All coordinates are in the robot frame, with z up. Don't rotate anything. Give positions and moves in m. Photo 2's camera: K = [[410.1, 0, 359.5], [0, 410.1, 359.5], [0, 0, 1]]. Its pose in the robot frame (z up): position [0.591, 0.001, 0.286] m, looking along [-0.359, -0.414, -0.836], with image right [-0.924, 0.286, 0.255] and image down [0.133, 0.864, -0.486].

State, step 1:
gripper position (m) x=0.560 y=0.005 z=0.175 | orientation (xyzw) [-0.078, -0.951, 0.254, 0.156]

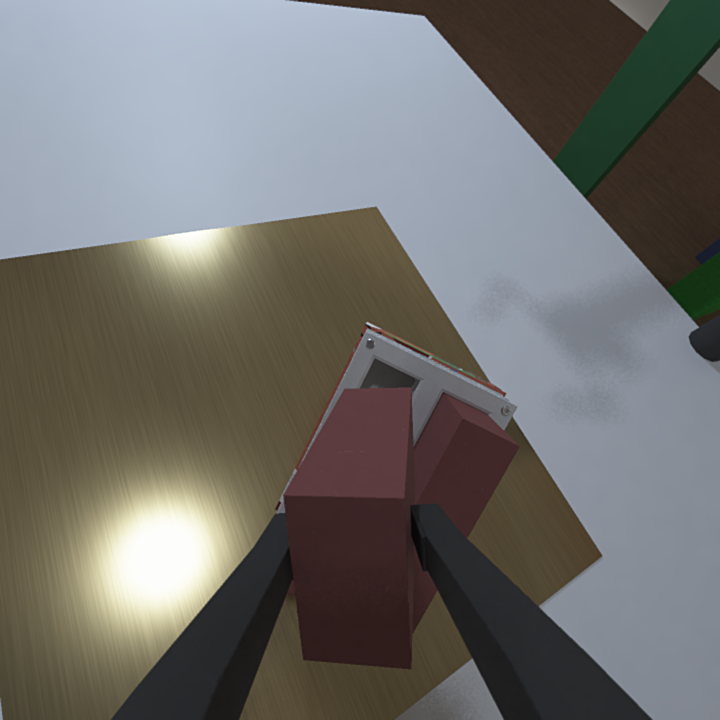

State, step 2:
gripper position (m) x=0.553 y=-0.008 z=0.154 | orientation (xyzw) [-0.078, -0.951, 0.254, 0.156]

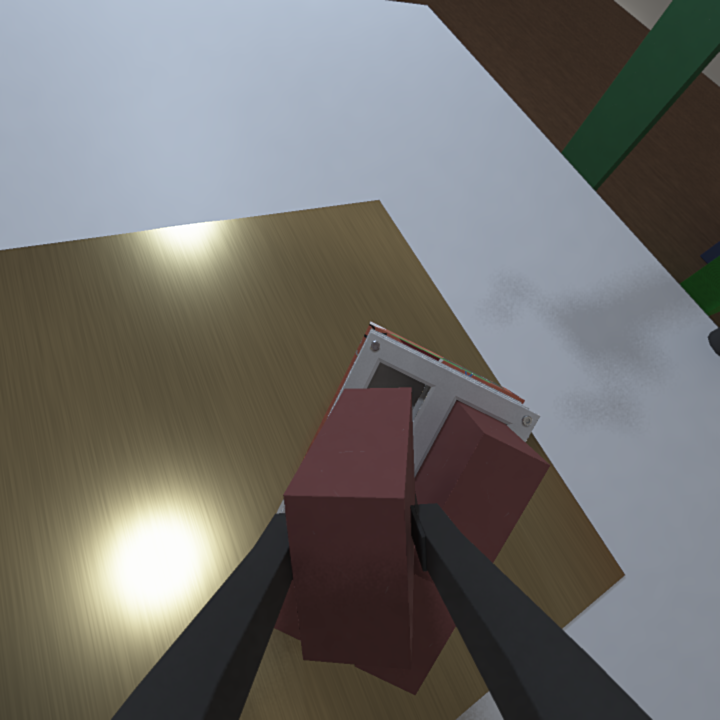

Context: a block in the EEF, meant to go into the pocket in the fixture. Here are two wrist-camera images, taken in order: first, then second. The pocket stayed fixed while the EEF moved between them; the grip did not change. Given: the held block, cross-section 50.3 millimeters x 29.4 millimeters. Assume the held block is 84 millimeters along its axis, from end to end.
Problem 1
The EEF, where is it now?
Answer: x=0.553 y=-0.008 z=0.154
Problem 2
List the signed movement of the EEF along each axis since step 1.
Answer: x=-0.007 y=-0.013 z=-0.021
